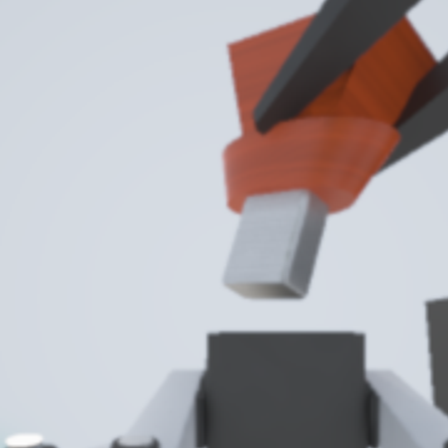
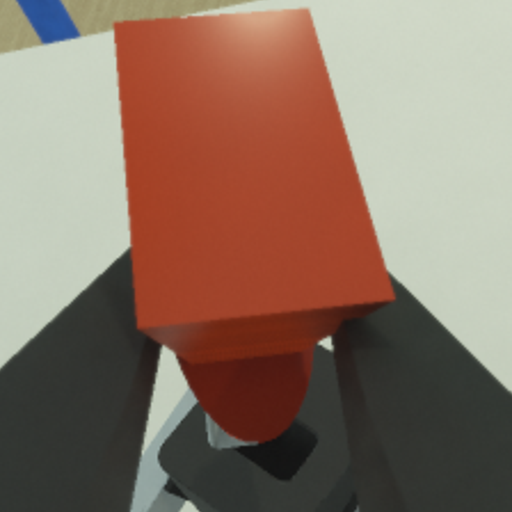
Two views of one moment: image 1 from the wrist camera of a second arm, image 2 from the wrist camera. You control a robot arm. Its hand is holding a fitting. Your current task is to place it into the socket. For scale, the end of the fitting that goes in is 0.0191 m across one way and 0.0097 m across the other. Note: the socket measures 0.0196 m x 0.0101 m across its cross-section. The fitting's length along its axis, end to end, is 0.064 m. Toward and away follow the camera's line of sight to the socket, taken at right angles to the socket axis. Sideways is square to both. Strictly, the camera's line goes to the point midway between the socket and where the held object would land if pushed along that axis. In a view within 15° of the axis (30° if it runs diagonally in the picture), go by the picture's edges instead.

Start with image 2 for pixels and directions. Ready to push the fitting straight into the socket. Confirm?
No. Tilt the fitting's tail end 15 degrees left and 11 degrees away from the camera, pivoting on its tip. Turn it 42 degrees counterclockwise, as seen from its tail end. Move the fitting 1 mm right and 3 mm toward the camera. Then slide it straight in.

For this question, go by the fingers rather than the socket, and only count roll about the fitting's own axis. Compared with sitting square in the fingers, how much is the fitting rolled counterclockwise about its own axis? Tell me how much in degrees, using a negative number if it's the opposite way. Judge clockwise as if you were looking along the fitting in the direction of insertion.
9
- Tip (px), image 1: [262, 291]
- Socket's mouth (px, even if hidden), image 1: [278, 336]
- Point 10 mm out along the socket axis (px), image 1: [278, 290]
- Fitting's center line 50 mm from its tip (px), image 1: [316, 100]
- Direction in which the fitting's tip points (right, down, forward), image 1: [-0.26, 0.92, -0.29]
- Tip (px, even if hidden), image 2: [231, 396]
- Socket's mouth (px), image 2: [261, 432]
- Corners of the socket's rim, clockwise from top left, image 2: [239, 385], [321, 437], [286, 484], [205, 428]
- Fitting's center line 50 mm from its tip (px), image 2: [235, 216]
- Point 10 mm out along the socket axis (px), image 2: [245, 406]
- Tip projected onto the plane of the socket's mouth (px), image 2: [247, 423]
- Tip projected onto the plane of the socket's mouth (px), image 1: [262, 336]

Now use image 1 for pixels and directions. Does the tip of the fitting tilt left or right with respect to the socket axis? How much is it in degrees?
Left, 15 degrees

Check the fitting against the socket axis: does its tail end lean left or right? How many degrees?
Right, 15 degrees
